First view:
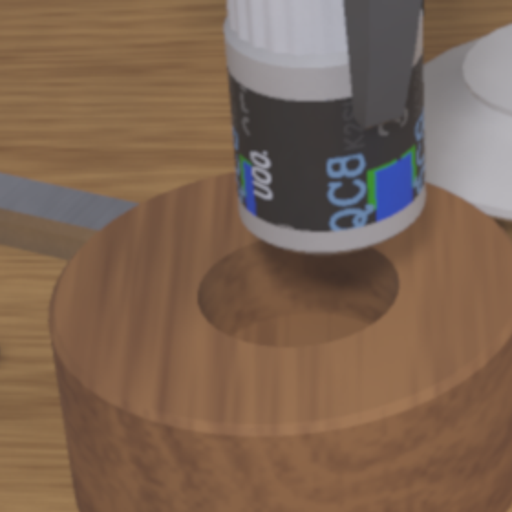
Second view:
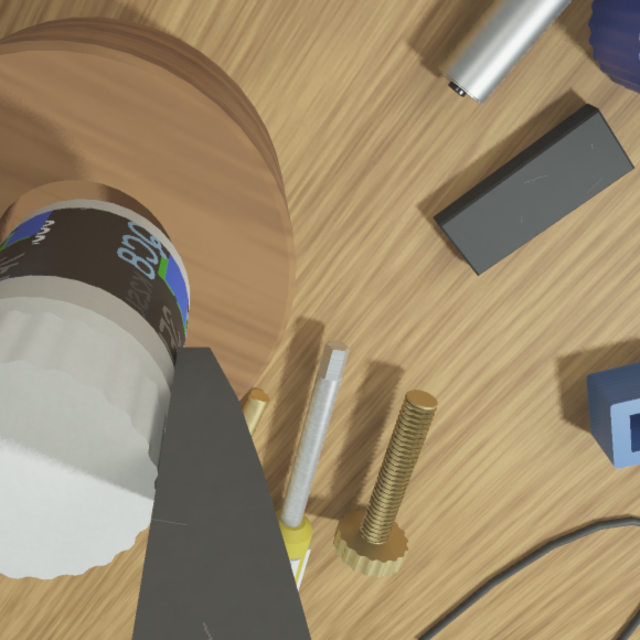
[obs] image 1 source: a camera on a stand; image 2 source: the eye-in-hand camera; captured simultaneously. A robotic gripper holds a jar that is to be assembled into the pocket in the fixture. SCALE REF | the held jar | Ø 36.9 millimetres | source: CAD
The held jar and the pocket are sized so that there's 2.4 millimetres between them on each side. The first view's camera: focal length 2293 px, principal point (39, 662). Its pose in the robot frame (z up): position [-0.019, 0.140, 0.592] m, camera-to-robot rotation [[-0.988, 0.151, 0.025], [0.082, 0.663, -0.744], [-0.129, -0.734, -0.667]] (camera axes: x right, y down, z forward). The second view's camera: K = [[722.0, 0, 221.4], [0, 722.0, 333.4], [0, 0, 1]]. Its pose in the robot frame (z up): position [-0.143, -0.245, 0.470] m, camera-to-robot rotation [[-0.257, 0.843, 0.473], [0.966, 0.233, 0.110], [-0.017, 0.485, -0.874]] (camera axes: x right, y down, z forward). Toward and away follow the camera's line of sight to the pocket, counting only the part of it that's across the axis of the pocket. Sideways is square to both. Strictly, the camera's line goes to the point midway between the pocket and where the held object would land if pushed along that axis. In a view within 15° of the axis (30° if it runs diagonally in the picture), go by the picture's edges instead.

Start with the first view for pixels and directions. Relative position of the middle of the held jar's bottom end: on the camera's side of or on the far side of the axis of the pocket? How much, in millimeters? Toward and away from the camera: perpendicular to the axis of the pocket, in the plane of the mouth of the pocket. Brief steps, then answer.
The first view: leading end at (332, 209), pocket at (297, 288)
The second view: leading end at (94, 288), pocket at (84, 272)
Let g be the gap along the axis, d the offset away from the first view's camera, and s the offset to the right in the first view
s ≈ 7.8 mm
In the first view it looks 15.0 mm out along the axis: 0.83 g + 0.55 d - 0.01 s = 15.0
In the second view it looks 2.9 mm across the axis (right is positive): -1.0 d - 0.07 s = 2.9
Solving: g = 20.4 mm, d = -3.4 mm
Final answer: Camera's side, 3.4 mm
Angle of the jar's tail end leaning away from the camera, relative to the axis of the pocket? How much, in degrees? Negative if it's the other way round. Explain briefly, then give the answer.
Leading end at (332, 209)
30 mm back along its center line: (325, 73)
If it were straight, that would be at (325, 73)
The difference has a component of 0.0 px towards the camera
At about 2.57 px/mm, that's 0.0 / 2.57 = 0.0 mm
Its tail end leans asin(0.0 / 30) = 0° that way
Final answer: 0
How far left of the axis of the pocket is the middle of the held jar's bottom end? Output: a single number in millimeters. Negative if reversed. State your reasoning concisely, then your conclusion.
Leading end at (332, 209), pocket at (297, 288)
Gap along the axis ≈ 20.3 mm
Pushed straight in, it lands at (336, 295)
Its miss has a component of 38.2 px right
Scale that way ≈ 4.89 px/mm
Offset = 38.2 / 4.89 = 7.8 mm
Final answer: -7.8
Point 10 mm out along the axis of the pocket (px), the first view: (295, 247)
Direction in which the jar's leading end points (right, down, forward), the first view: [0.13, 0.73, 0.67]
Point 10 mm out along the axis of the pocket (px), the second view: (75, 292)
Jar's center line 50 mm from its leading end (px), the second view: (28, 453)
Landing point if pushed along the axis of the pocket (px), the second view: (110, 248)
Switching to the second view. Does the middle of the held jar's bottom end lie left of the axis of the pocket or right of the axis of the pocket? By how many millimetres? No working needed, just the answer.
Right, 3.1 mm
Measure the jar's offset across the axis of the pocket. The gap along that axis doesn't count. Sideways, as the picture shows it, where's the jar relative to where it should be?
Too far right
